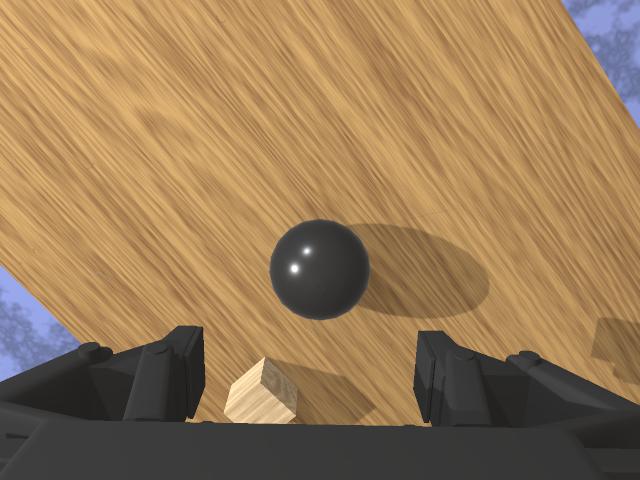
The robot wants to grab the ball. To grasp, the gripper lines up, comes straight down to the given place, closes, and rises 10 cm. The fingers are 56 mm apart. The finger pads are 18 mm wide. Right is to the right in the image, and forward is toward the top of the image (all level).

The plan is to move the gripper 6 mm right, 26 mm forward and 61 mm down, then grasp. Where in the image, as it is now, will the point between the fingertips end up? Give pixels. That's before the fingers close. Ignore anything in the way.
[327, 210]

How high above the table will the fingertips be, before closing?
28 mm

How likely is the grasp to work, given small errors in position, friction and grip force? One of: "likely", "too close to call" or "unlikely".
unlikely
